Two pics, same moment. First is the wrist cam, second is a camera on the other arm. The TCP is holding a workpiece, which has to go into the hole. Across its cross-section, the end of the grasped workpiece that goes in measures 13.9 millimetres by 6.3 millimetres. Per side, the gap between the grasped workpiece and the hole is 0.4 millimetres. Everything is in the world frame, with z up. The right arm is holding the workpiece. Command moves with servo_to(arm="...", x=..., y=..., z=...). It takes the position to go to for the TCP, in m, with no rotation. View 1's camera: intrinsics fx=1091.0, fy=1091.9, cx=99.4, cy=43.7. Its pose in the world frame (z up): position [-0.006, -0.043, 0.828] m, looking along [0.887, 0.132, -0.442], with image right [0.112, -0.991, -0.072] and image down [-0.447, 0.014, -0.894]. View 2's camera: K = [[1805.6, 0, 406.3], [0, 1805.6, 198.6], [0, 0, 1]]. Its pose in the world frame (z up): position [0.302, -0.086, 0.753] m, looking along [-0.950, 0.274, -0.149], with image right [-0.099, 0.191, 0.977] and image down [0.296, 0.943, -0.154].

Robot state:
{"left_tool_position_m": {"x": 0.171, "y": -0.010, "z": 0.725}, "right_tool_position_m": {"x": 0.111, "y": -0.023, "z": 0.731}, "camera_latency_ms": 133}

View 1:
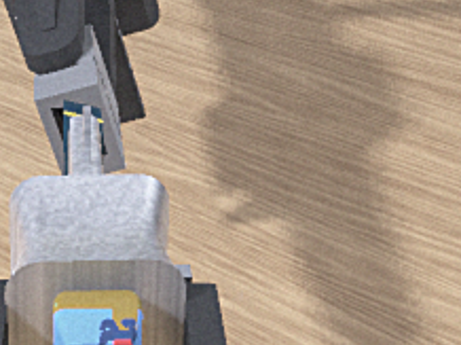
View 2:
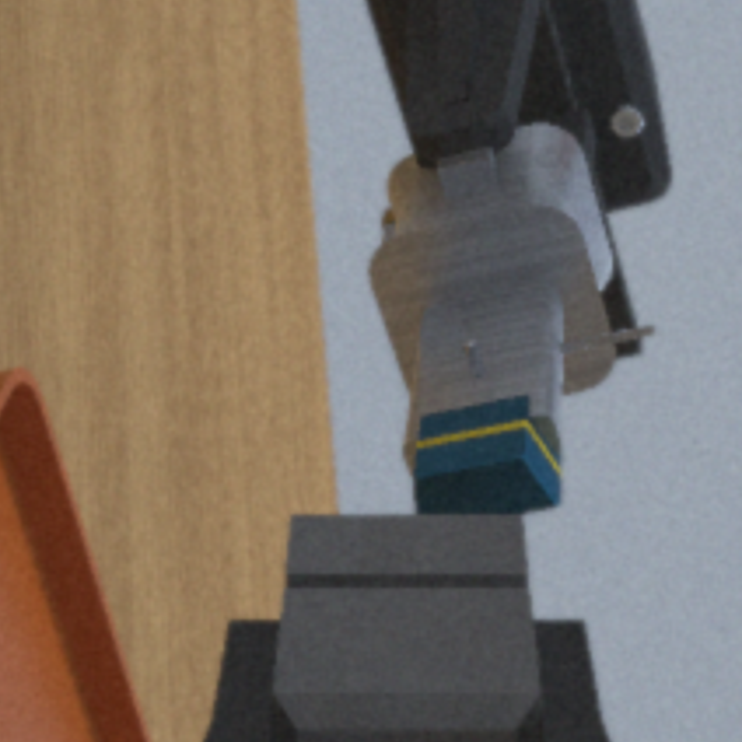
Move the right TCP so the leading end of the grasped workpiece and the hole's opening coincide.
servo_to(arm="right", x=0.120, y=-0.021, z=0.725)
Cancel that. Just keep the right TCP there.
servo_to(arm="right", x=0.111, y=-0.023, z=0.731)
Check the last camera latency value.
133 ms
